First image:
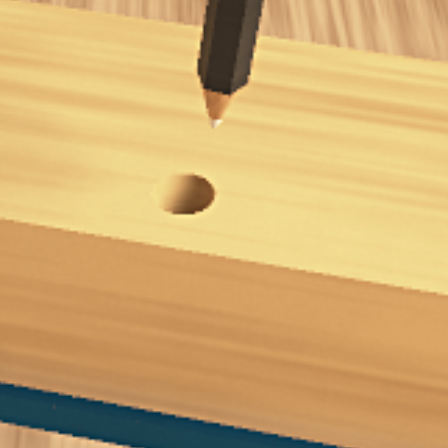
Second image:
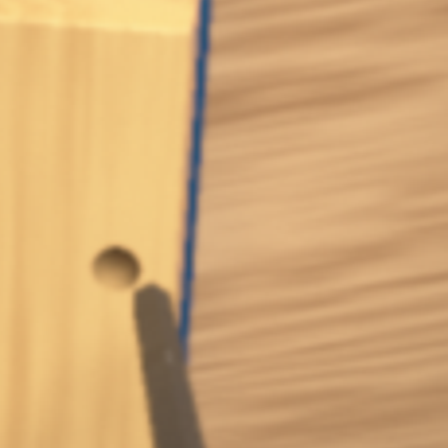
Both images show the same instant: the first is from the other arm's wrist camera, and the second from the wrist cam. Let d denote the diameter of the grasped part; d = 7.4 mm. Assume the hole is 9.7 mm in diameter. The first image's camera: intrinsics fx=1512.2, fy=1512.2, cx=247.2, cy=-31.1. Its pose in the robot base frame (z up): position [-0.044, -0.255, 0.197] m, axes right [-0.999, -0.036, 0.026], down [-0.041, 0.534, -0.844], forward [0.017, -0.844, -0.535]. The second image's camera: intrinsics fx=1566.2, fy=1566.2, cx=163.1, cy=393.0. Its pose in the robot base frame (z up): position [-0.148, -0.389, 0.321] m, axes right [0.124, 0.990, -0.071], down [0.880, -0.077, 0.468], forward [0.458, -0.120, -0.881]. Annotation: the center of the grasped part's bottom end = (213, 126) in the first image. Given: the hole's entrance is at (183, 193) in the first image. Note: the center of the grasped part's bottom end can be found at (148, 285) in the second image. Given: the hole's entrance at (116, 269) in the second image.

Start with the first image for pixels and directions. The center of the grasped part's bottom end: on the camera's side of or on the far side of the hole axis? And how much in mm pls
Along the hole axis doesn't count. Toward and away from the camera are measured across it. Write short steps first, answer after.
The first image: leading end at (213, 126), hole at (183, 193)
The second image: leading end at (148, 285), hole at (116, 269)
Let g be the gap along the axis, d the offset away from the first image's camera, and s the offset to the right in the first image
s ≈ 4.3 mm
In the first image it looks 9.5 mm out along the axis: 0.76 g + 0.65 d - 0.01 s = 9.5
In the second image it looks 6.2 mm across the axis (right is positive): -0.92 d - 0.4 s = 6.2
Solving: g = 19.9 mm, d = -8.6 mm
=> 8.6 mm to the camera's side
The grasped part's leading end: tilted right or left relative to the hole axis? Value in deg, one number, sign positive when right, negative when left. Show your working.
Leading end at (213, 126)
10 mm back along its center line: (222, 77)
If it were straight, that would be at (214, 69)
The difference has a component of 7.5 px right
At about 7.23 px/mm, that's 7.5 / 7.23 = 1.0 mm
Its tail end leans asin(1.0 / 10) = 6° that way, so its leading end points left
=> -6
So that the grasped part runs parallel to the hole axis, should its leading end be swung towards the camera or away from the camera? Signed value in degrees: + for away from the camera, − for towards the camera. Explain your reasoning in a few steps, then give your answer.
If it were straight, the grasped part would be seen about 52° from end-on
It's seen about 43° from end-on
Its tail end leans 52 - 43 = 9° towards the camera, so its leading end points away from the camera
=> -9
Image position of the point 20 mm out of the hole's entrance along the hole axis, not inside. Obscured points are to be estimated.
(184, 89)
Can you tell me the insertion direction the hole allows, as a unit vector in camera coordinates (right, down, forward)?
[-0.03, 0.84, 0.54]
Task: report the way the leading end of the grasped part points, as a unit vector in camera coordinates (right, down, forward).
[-0.13, 0.75, 0.65]
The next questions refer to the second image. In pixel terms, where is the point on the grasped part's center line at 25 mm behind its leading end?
(156, 328)
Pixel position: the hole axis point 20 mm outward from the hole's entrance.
(105, 312)
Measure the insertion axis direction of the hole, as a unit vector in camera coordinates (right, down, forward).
[0.07, -0.47, 0.88]
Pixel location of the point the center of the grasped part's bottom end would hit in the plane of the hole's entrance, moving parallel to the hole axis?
(156, 242)
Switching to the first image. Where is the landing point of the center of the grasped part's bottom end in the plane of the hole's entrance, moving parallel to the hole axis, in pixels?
(211, 232)
